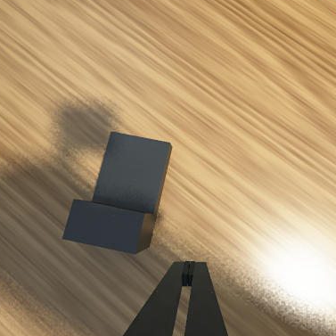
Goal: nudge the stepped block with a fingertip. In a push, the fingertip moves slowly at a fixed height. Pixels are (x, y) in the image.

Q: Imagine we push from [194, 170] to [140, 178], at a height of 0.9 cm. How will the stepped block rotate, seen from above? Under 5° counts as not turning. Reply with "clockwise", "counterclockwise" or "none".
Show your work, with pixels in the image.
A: In the image, it goes mostly left.
The center of mass is at [123, 201].
The push's line passes above the center of mass.
Pushing left, above the center of mass, turns it counterclockwise.
Answer: counterclockwise
